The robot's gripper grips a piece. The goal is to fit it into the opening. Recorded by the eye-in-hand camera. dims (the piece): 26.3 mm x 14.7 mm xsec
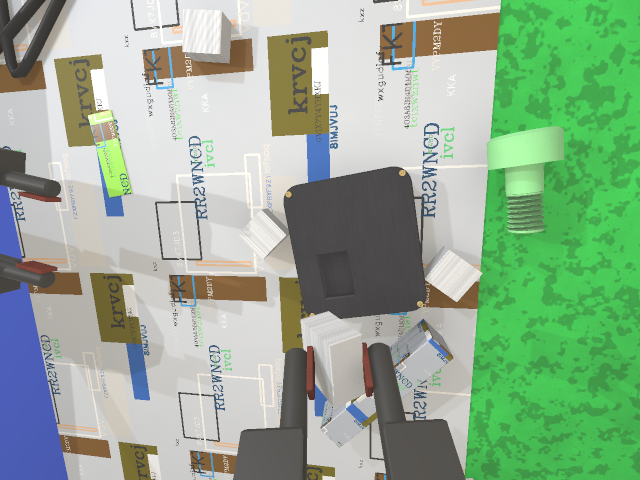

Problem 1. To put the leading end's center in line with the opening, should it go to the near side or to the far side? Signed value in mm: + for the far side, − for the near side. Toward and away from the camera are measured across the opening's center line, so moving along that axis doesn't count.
-9.9

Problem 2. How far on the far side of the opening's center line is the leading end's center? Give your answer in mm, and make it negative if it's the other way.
9.9

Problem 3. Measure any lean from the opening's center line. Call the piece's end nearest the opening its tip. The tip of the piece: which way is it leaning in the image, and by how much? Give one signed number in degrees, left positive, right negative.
32.7°

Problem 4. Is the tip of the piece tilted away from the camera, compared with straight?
Yes

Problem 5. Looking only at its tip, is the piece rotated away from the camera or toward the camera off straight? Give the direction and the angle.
Away from the camera, 13.7°

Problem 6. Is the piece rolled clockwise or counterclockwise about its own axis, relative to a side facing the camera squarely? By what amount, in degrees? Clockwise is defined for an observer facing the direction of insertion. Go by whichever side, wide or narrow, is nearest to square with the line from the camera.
clockwise, 35.9°

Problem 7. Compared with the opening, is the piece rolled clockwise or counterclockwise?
clockwise

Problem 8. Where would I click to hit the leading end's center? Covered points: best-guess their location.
(316,341)

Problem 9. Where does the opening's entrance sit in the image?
(336,275)

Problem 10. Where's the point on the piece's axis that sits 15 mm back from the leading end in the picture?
(332,355)

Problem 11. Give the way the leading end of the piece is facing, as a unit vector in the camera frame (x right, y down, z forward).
[-0.45, -0.11, 0.89]

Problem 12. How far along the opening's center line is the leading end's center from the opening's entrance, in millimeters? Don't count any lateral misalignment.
73.9 mm

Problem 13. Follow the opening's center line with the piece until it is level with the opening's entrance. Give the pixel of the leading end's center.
(332,288)
